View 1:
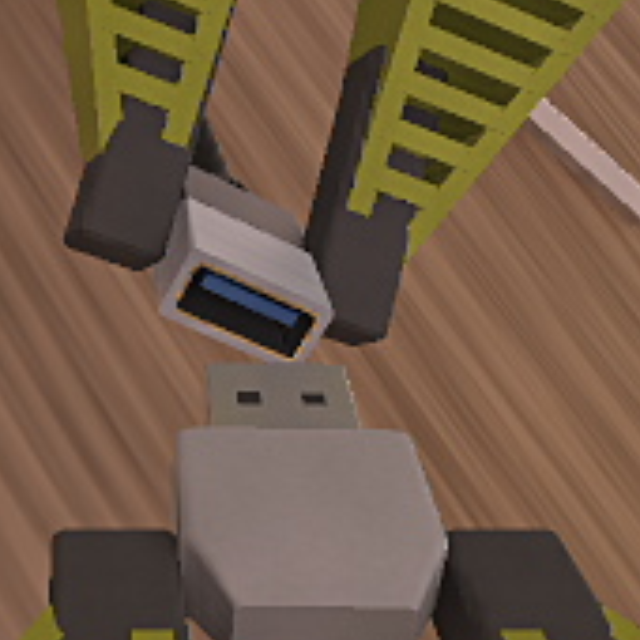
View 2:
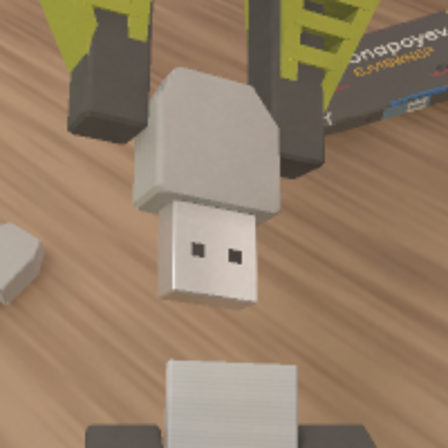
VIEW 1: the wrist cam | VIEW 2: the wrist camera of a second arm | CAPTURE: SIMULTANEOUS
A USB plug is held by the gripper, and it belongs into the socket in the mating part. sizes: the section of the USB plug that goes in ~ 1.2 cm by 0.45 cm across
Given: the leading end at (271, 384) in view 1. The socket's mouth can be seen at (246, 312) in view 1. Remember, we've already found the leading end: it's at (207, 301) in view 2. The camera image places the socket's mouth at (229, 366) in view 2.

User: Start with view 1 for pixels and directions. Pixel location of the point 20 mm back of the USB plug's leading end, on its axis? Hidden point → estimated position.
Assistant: (302, 533)
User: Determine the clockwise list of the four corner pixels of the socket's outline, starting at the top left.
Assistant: (199, 263), (317, 317), (291, 359), (174, 307)
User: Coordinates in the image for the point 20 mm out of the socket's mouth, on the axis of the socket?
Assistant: (275, 426)
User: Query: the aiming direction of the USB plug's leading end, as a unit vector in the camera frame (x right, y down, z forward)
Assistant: [0.01, -0.51, 0.86]
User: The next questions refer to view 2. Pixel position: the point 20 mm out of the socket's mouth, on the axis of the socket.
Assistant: (230, 207)
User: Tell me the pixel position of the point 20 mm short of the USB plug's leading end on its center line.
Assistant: (207, 155)
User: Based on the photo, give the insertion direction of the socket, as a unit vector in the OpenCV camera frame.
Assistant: [-0.05, 0.98, -0.21]
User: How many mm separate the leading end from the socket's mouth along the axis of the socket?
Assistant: 8 mm
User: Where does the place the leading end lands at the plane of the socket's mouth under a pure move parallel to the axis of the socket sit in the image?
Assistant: (206, 367)
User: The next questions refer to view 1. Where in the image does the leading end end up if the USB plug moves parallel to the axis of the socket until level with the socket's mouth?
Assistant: (259, 340)
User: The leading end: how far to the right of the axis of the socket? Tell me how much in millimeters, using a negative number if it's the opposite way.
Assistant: +1
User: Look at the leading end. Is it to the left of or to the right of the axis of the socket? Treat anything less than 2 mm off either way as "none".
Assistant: none
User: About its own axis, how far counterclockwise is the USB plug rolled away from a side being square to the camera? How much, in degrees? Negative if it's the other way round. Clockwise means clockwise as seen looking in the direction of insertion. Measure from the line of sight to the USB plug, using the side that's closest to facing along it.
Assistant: -14.3
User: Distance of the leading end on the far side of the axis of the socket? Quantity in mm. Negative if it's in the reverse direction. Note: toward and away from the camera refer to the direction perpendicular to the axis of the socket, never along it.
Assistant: +3
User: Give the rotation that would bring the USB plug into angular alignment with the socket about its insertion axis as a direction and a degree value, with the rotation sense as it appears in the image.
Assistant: clockwise 25.3 deg
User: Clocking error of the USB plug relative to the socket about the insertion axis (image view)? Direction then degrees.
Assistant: CCW 25.3 deg
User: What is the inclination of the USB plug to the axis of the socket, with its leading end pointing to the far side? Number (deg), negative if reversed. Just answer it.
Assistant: -3.2
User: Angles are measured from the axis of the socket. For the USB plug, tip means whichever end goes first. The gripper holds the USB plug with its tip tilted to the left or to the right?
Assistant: The tip is tilted to the right.
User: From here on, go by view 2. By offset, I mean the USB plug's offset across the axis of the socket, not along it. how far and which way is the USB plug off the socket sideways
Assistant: 3 mm left
